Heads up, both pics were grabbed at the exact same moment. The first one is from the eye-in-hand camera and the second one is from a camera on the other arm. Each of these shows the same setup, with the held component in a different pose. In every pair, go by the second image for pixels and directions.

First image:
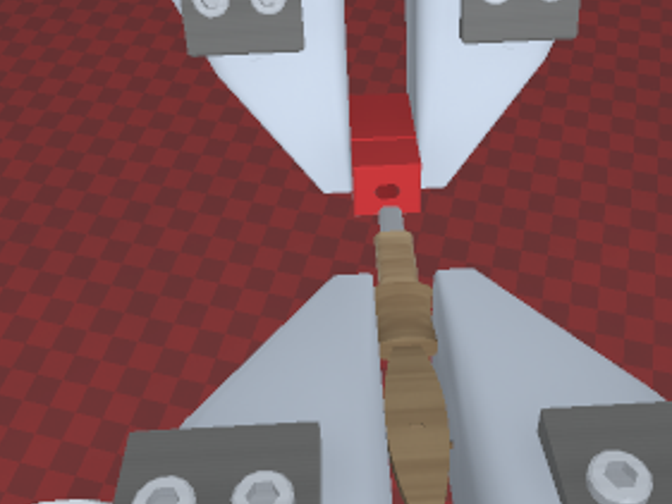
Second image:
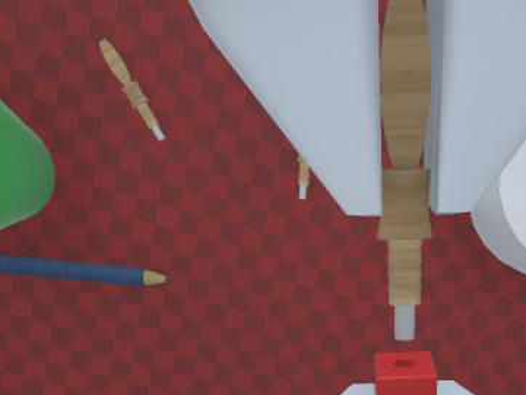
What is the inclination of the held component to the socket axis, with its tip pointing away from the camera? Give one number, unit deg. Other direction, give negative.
0
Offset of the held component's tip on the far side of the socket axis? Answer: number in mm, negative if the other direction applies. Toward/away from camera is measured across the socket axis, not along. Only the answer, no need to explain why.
0.0
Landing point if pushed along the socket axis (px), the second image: (404, 363)

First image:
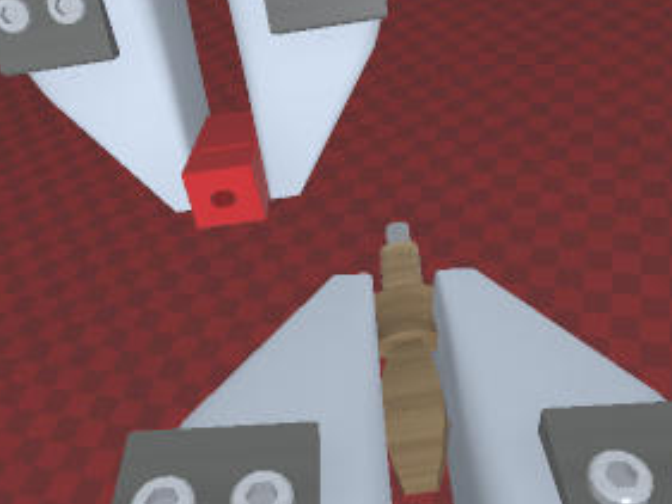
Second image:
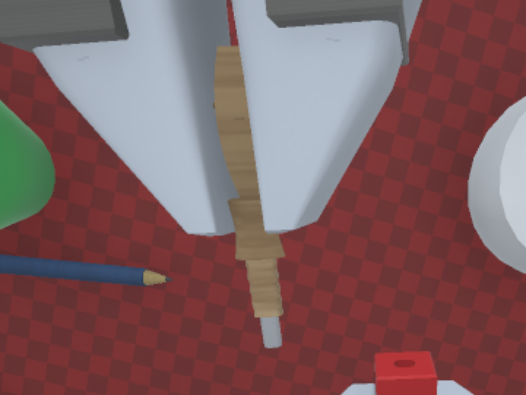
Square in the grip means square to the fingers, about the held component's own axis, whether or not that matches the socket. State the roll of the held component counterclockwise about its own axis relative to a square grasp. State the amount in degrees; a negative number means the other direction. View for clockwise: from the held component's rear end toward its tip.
10
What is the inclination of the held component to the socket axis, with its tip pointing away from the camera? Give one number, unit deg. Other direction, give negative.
0
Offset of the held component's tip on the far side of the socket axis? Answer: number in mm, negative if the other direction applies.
11.3
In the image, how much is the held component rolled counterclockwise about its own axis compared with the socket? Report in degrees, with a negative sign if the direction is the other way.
4
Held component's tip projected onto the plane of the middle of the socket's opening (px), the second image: (273, 345)

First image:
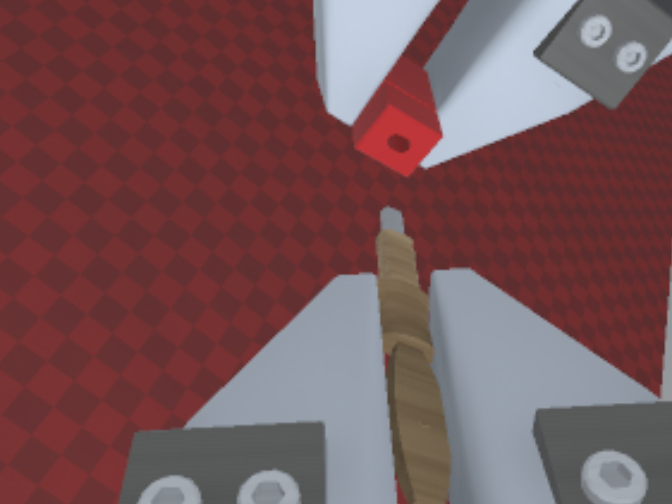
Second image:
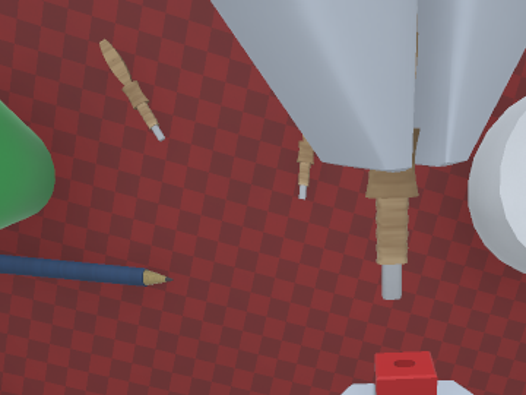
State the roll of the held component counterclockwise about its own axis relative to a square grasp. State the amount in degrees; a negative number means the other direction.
-31
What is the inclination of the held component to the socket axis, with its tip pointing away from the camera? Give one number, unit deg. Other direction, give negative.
1
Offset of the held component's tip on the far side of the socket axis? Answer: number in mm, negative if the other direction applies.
5.9
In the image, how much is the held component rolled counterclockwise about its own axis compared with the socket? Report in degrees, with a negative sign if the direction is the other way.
5
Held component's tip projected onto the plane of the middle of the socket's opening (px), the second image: (392, 348)

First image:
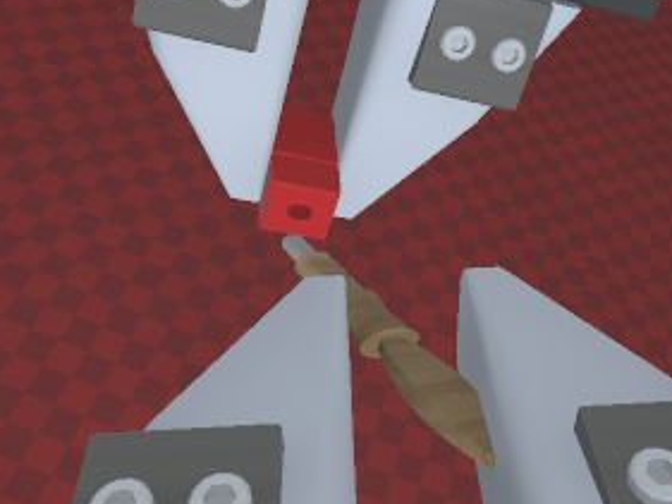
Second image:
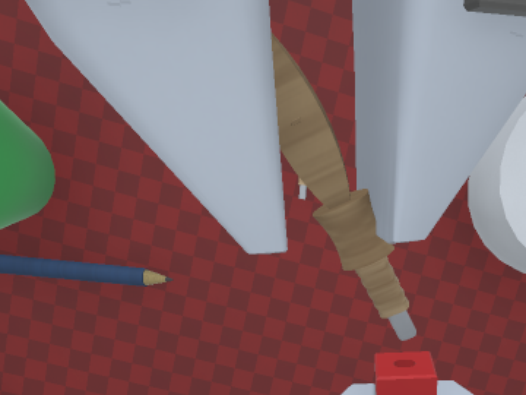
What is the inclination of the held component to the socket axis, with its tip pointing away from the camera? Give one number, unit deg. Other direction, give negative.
18
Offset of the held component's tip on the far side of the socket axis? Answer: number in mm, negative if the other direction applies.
2.3
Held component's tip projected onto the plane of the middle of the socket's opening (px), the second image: (407, 357)
